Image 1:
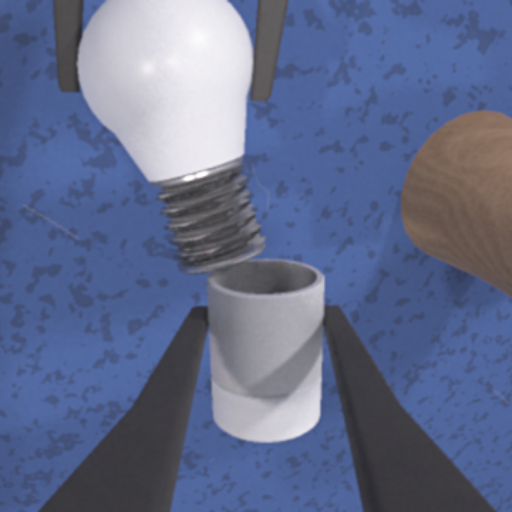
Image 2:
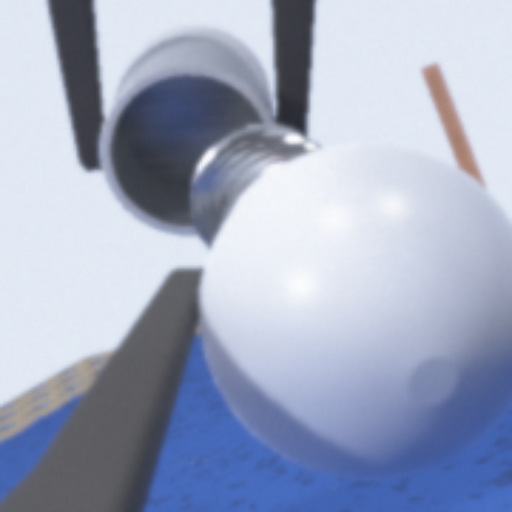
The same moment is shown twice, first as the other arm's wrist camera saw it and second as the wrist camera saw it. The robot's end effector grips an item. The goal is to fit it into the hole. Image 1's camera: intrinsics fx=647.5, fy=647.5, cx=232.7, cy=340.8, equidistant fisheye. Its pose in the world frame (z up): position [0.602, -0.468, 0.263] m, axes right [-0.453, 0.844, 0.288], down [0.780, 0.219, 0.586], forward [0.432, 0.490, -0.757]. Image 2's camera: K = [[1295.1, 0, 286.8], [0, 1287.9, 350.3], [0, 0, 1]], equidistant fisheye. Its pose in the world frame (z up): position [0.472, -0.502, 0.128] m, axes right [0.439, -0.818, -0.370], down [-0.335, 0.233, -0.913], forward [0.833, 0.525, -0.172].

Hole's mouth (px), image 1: (265, 276)
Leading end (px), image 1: (222, 257)
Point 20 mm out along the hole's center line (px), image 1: (264, 201)
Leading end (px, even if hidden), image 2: (260, 193)
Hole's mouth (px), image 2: (189, 151)
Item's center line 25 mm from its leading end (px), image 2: (303, 240)
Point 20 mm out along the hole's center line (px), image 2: (186, 184)
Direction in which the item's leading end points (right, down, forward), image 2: [-0.28, -0.40, 0.87]
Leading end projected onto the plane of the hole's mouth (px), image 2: (260, 188)
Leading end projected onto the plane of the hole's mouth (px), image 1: (222, 268)
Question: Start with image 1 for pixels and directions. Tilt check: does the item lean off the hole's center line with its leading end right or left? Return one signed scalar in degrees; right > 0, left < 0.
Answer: 14
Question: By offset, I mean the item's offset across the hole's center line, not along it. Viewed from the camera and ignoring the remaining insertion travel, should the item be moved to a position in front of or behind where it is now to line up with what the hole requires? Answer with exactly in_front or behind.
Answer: in_front
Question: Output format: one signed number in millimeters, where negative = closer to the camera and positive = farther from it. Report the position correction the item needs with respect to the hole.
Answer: -7.7
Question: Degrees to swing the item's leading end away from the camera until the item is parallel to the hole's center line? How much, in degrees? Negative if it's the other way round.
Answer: 2
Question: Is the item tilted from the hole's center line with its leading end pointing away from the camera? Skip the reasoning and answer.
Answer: No
